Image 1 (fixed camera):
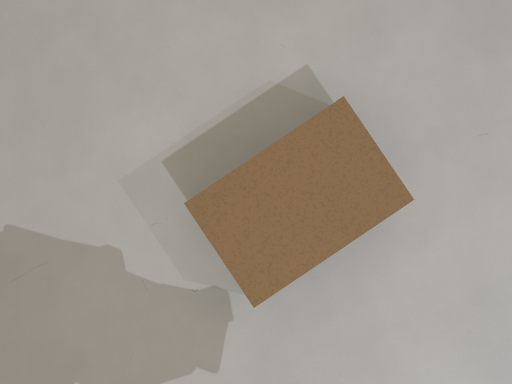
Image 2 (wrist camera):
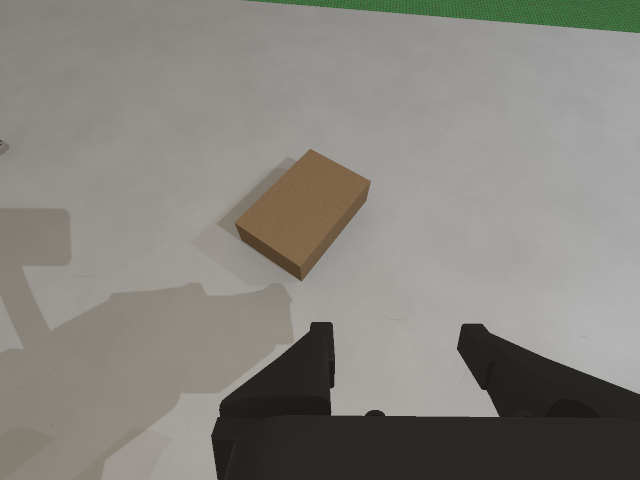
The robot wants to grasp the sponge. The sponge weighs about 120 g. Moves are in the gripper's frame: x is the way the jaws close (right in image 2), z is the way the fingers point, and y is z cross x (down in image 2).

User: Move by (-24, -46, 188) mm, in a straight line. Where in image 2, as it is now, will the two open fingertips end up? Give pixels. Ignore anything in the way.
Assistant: (299, 160) and (353, 160)

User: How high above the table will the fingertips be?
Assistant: 15 mm

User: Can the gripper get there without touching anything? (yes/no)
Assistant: no
